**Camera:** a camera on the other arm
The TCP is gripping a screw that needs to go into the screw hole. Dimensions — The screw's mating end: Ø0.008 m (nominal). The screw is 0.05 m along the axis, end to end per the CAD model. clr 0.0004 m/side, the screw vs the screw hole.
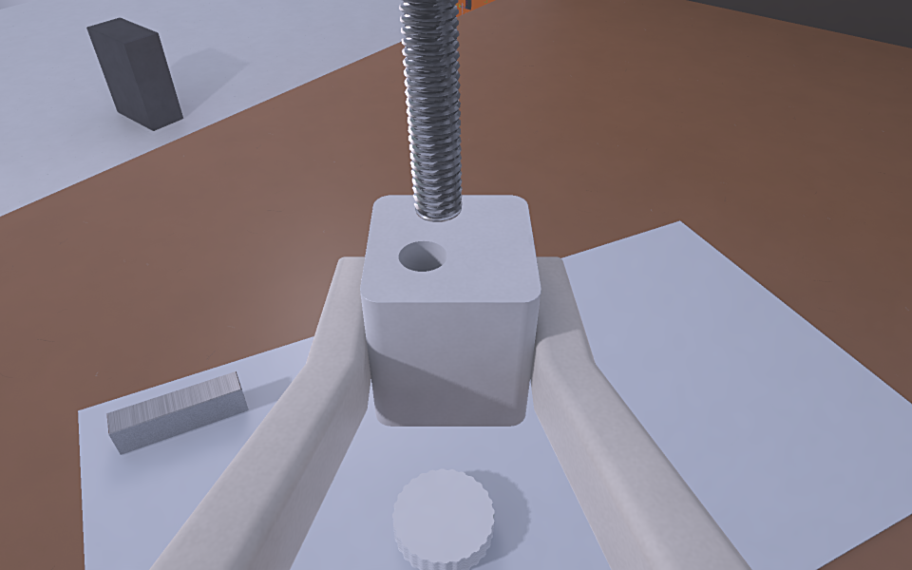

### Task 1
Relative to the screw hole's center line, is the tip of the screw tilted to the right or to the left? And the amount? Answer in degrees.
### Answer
Right, 2°
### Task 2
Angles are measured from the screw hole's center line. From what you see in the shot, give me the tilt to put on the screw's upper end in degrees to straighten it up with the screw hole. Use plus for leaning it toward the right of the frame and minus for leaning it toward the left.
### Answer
2°
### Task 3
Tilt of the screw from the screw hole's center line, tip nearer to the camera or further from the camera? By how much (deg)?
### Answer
0°
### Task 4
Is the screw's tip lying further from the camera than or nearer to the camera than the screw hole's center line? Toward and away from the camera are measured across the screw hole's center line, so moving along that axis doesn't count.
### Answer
Nearer
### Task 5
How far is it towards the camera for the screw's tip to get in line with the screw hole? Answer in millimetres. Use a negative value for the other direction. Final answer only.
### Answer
-2.8
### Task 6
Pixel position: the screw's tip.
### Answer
[438, 209]
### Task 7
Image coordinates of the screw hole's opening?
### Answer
[422, 255]
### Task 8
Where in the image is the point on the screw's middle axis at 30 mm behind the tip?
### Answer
[429, 24]
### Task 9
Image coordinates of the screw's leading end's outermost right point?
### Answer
[461, 208]
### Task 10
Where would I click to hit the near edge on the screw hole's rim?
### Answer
[423, 271]
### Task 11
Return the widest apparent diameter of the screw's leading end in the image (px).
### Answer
46 px
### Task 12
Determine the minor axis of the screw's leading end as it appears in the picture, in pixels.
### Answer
26 px
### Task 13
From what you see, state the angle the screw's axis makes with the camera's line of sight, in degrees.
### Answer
56°
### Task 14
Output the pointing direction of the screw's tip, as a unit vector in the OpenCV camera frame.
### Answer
[0.03, 0.75, 0.66]
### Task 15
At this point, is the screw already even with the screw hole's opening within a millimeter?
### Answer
No
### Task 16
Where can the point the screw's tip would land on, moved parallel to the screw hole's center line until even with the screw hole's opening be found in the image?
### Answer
[439, 265]
